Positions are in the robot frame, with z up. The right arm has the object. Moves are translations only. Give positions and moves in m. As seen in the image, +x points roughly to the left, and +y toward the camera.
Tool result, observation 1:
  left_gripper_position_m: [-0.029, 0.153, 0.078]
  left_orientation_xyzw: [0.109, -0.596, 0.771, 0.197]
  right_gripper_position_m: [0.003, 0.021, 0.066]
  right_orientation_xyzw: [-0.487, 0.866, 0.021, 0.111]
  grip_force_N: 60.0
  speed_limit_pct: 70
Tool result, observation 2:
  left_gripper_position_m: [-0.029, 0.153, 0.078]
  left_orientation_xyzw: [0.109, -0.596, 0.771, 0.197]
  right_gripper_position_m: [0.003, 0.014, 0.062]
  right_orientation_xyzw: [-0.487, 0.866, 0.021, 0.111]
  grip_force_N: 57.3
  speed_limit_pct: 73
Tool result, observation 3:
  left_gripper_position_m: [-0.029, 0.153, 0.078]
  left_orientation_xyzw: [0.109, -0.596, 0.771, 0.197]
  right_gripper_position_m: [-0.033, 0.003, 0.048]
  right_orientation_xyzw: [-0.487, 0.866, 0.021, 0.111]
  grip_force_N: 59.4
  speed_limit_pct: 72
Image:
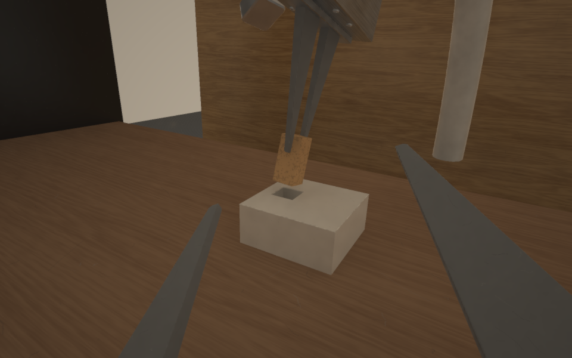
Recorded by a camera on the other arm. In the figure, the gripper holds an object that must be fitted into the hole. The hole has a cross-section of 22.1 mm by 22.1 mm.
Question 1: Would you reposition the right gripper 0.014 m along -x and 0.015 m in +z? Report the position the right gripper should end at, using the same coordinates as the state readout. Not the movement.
[-0.047, 0.003, 0.063]
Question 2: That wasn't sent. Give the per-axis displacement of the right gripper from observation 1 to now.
[-0.036, -0.018, -0.018]
